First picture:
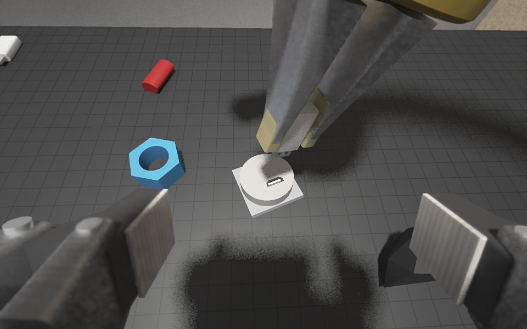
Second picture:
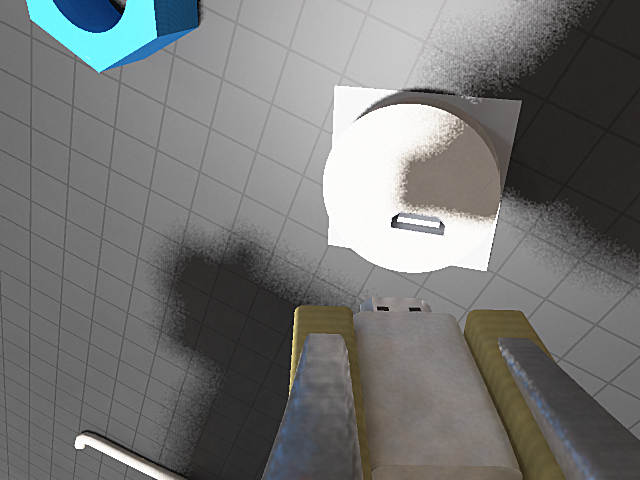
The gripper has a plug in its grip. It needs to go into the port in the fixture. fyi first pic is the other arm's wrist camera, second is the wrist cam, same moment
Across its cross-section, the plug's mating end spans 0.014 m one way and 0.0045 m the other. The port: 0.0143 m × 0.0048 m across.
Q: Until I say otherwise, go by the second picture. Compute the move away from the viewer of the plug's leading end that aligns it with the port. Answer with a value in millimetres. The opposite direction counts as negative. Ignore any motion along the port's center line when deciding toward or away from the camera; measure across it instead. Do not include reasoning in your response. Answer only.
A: -1.5
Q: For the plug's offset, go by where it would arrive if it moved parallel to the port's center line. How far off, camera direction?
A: 1.5 mm too far from the camera.
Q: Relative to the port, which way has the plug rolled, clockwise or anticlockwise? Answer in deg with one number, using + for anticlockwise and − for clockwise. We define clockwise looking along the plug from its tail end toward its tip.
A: 0
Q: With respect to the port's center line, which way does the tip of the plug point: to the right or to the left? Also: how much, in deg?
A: 18 deg left
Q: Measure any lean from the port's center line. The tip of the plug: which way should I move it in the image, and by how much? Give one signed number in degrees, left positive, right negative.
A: -18°
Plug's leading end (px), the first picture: [279, 154]
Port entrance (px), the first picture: [274, 181]
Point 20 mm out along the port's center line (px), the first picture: [275, 168]
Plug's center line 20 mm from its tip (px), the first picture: [289, 134]
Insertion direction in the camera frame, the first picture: [0.00, 0.55, 0.83]
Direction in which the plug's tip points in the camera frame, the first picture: [-0.29, 0.63, 0.72]
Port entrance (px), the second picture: [417, 223]
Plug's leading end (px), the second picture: [394, 306]
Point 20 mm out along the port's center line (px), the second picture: [406, 255]
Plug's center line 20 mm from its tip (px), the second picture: [412, 374]
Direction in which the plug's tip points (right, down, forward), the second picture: [-0.01, -0.45, 0.89]
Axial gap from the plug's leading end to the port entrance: 39.9 mm
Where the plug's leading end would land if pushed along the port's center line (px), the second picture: [420, 229]
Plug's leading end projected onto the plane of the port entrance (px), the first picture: [276, 182]
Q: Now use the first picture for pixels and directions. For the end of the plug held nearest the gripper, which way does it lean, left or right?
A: right
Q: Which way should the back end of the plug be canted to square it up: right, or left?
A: It should be canted left.
